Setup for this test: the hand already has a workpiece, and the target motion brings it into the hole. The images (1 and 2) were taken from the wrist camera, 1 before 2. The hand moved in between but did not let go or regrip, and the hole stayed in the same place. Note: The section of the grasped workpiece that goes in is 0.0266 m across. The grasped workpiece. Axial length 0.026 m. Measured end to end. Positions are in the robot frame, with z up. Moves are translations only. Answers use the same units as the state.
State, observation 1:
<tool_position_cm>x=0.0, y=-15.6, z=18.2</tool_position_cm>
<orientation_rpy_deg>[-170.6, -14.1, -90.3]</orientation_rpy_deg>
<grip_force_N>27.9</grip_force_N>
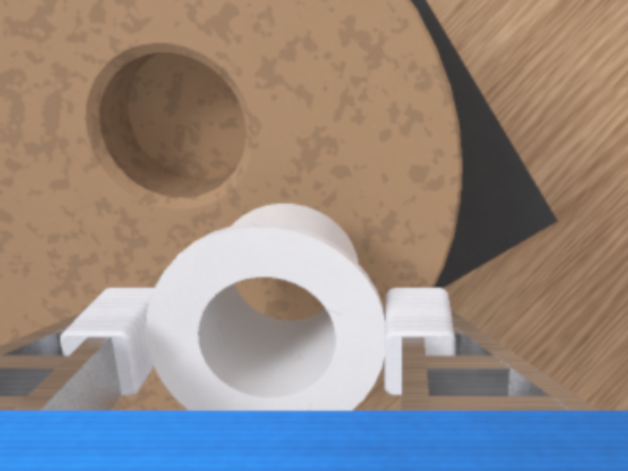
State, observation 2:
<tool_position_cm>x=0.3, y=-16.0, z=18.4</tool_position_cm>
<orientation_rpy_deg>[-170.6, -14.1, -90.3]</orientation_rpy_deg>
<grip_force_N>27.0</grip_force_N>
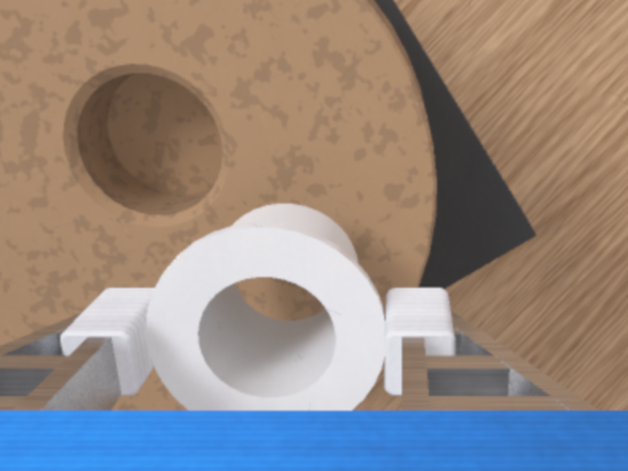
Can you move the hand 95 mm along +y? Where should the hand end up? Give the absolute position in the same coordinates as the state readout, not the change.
x=0.3, y=-6.5, z=18.4
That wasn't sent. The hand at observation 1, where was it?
x=0.0, y=-15.6, z=18.2
